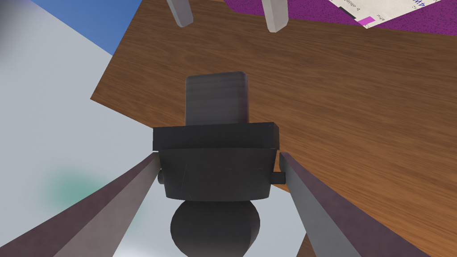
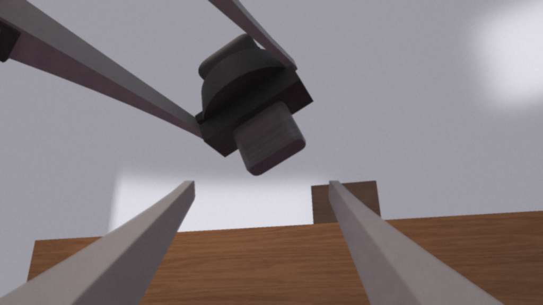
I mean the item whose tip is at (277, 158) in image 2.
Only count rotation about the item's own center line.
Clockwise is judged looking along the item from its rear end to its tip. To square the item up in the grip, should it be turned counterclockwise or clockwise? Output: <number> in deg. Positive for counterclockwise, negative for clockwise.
-16.4
